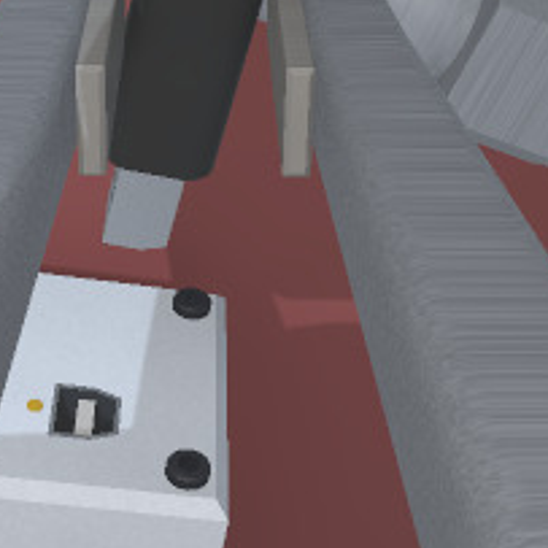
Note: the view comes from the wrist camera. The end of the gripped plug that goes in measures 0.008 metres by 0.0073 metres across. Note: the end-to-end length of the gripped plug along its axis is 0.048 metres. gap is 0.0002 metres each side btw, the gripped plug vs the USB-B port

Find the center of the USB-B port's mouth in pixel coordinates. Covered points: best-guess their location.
(85, 412)

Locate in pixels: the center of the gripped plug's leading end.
(135, 226)

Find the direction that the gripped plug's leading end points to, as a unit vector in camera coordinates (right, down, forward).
[-0.25, 0.82, 0.52]

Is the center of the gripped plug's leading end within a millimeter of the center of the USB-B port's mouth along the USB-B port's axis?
no

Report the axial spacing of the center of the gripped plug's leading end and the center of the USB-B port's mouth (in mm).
34.0 mm

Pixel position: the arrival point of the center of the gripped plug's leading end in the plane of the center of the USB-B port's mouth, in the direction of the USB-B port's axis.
(99, 445)

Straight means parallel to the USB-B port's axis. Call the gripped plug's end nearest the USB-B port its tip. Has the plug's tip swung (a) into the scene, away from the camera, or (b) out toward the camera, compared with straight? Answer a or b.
a

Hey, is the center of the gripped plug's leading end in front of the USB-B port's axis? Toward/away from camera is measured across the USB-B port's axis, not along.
yes

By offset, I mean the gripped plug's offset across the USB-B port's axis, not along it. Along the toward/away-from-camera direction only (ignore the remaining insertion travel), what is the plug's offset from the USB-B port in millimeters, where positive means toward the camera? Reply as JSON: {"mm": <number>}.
{"mm": 5.6}

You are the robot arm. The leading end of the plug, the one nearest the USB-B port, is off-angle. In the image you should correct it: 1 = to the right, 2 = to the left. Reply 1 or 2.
1

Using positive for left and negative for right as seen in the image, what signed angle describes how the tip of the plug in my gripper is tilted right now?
4°
